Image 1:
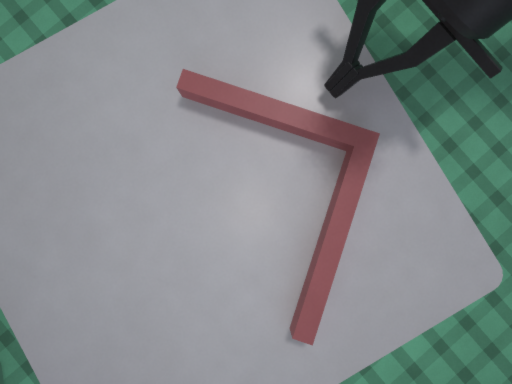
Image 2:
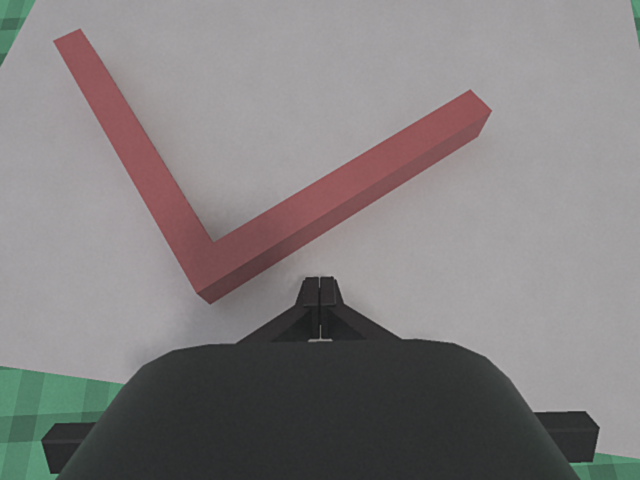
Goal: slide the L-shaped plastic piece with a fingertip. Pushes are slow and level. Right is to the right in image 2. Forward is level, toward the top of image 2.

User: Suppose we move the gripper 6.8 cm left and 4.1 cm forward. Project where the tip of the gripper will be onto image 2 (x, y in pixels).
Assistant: [165, 202]

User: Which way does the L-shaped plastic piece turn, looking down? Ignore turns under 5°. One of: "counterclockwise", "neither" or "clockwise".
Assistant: clockwise

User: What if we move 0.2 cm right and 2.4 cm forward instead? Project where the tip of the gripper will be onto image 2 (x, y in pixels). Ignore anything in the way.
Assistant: [324, 235]

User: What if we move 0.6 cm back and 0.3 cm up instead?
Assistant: [320, 304]
